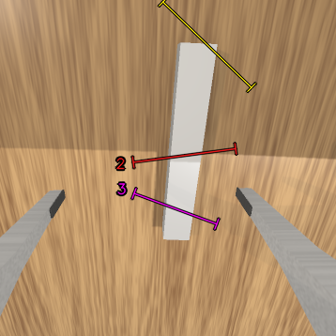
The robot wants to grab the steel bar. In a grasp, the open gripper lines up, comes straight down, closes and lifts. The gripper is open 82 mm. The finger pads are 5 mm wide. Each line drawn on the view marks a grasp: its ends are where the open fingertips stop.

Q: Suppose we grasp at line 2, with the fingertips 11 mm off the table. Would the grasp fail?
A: No
